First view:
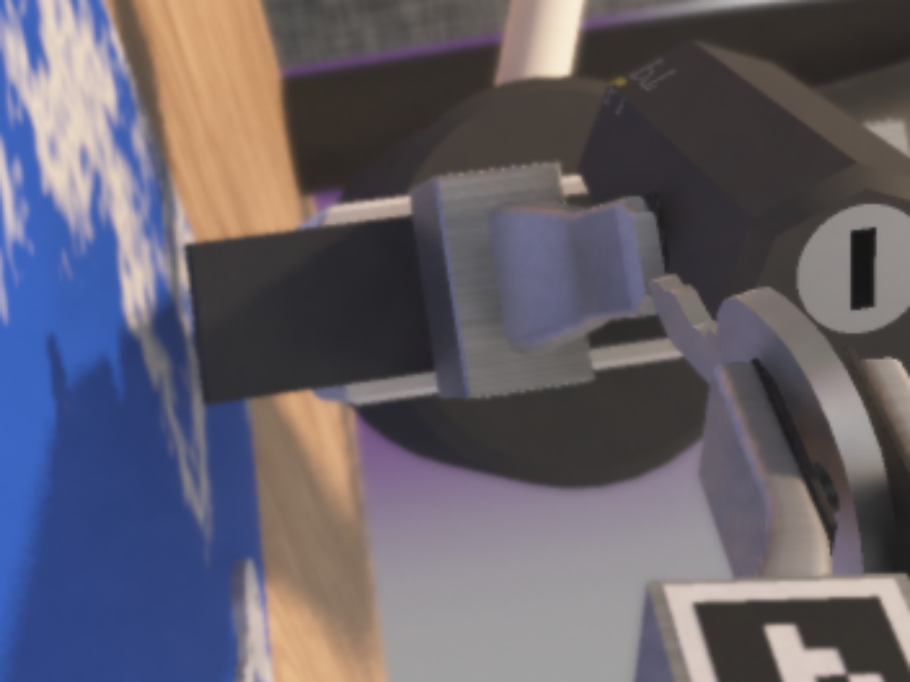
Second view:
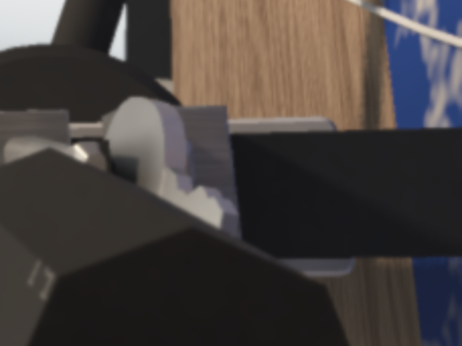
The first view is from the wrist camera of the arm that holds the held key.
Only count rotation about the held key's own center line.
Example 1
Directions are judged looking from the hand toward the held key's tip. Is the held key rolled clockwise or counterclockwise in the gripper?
counterclockwise

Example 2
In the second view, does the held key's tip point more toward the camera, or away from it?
toward

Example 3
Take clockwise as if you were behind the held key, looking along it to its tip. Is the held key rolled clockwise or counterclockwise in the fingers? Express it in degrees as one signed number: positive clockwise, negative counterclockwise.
-14
